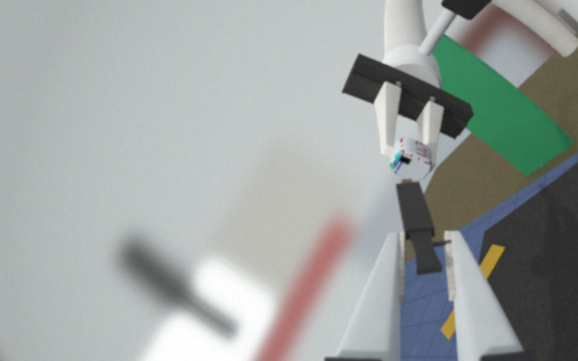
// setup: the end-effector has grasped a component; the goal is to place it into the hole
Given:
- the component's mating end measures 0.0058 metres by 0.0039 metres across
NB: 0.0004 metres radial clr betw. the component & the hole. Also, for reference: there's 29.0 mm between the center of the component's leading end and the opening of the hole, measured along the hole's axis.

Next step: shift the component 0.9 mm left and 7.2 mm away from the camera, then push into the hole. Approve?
Not yet. Tilt the component's rear end 7° left and 16° away from the camera, pivoting on its tip. Twist it 28° clockwise, as seen from its rear end. Then make that move, and guide it straight in.
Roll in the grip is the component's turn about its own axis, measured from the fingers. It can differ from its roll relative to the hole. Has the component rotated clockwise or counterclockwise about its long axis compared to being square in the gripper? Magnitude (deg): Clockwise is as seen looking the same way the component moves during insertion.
Unclear from this view: probably between 15° clockwise and 19° counterclockwise. I'd look again from closer, or from another side.
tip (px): (406, 182)
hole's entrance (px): (405, 160)
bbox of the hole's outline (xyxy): [399, 155, 411, 164]
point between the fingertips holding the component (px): (424, 235)
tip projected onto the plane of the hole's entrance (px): (406, 151)
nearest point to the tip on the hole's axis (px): (404, 191)
